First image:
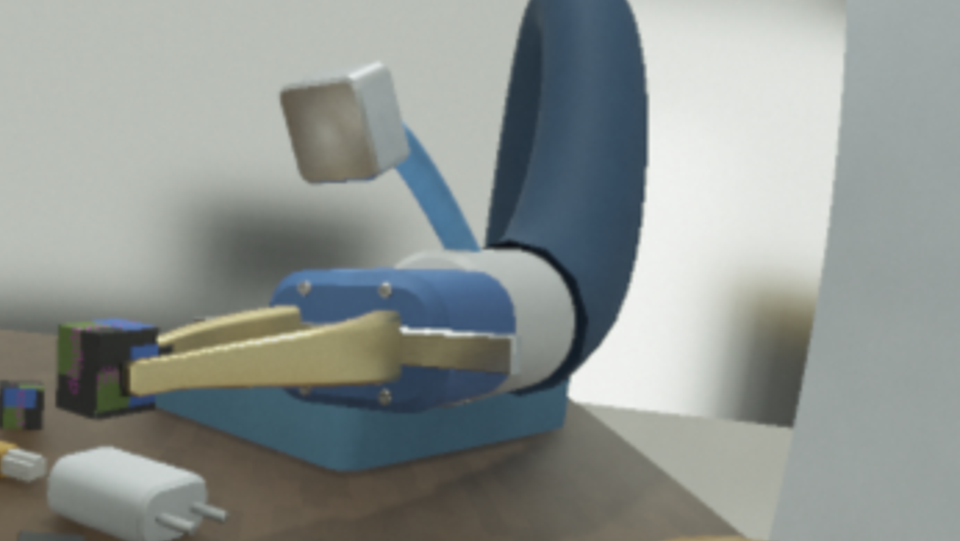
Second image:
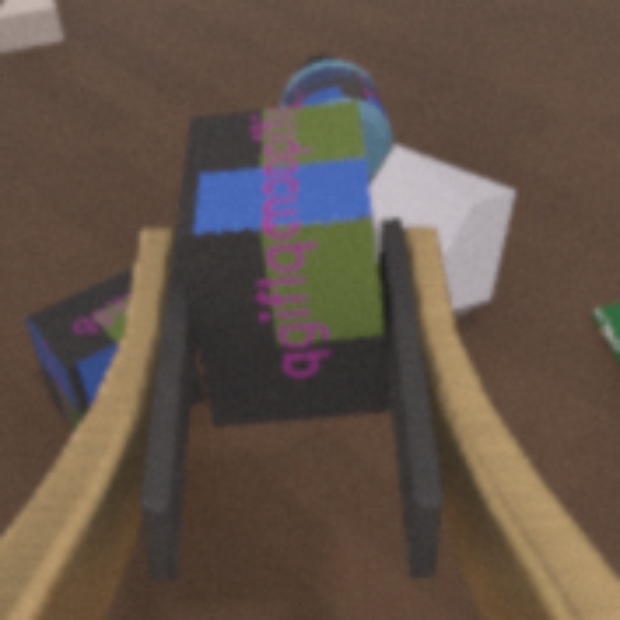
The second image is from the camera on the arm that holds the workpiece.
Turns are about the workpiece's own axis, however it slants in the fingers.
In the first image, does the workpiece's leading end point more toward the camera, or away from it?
toward

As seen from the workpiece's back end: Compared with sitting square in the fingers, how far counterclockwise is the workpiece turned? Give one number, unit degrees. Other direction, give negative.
6
